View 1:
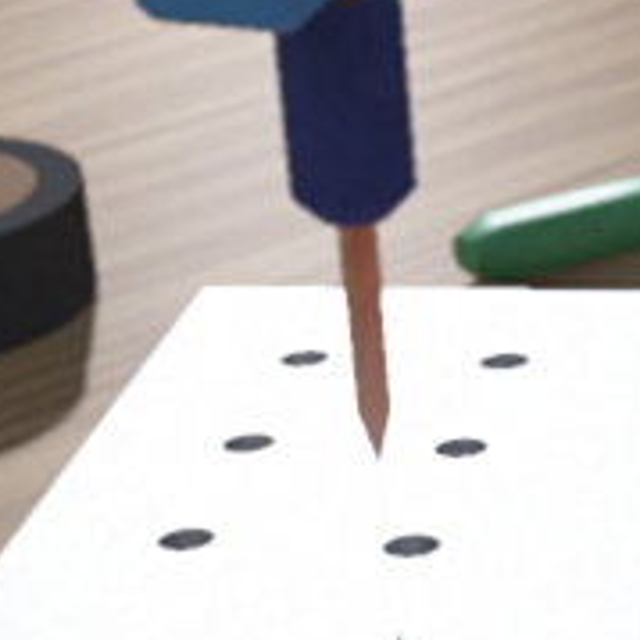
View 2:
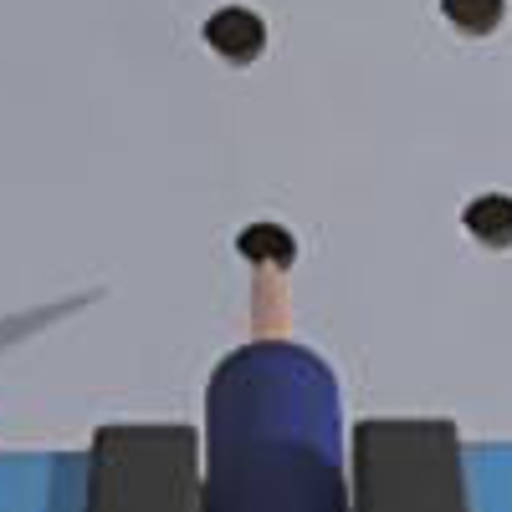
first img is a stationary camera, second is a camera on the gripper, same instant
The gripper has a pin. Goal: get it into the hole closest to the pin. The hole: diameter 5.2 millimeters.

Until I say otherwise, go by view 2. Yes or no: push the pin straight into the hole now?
No. Move the pin 2.2 mm farther from the camera. Then guide it straight in.
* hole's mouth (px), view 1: (411, 545)
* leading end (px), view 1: (379, 464)
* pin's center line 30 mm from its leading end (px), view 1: (344, 90)
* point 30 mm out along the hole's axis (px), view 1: (379, 181)
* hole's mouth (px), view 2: (265, 249)
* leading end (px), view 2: (268, 261)
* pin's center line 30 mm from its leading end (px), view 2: (274, 451)
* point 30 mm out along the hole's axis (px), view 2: (270, 430)
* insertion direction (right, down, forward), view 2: [-0.02, -0.50, 0.86]
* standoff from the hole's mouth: 6.8 mm
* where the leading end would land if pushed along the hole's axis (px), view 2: (267, 225)
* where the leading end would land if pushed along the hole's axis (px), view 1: (386, 542)
